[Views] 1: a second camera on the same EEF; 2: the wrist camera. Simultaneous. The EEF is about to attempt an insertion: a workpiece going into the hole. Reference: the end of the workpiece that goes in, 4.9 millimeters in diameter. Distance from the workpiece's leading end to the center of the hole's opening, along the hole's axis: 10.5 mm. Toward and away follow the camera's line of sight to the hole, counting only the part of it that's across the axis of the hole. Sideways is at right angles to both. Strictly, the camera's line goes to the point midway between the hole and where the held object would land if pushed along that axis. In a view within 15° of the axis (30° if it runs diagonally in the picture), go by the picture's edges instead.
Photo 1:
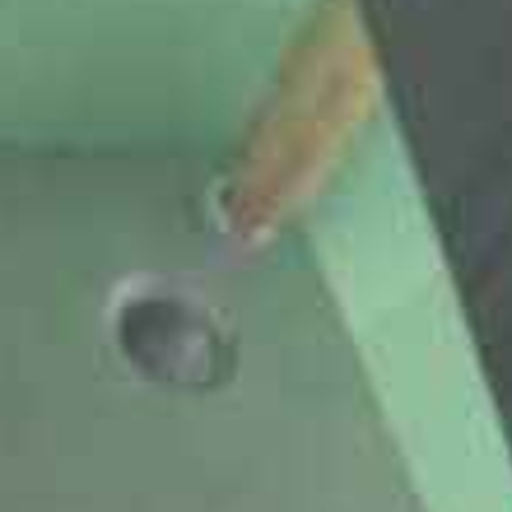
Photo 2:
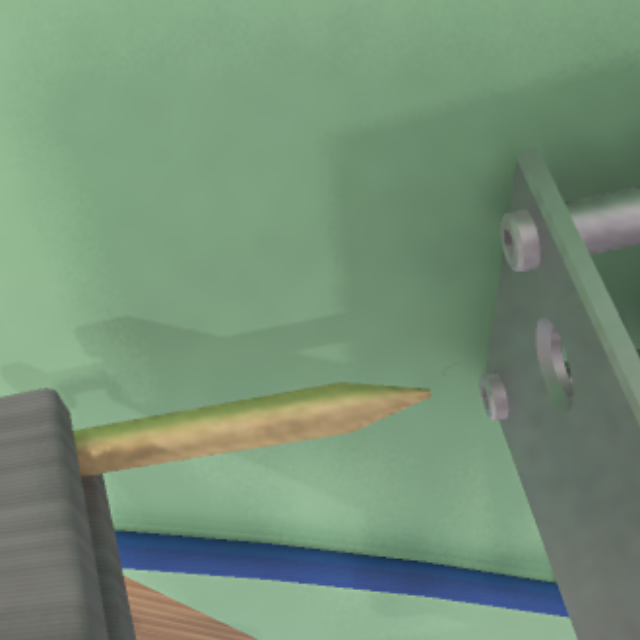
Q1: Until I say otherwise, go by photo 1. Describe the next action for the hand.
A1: It's lined up and straight, so slide it straight in.
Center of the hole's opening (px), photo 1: x=172, y=330
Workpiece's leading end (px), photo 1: x=232, y=244
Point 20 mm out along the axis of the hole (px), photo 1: x=281, y=138
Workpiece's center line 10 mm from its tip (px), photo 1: x=290, y=142
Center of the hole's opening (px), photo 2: x=553, y=365
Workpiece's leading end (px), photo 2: x=430, y=392
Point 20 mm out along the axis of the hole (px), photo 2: x=323, y=405
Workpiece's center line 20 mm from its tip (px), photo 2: x=215, y=429
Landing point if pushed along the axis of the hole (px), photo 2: x=556, y=371
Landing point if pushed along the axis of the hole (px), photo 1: x=176, y=340
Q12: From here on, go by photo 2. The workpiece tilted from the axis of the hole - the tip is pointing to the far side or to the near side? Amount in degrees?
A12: 0°
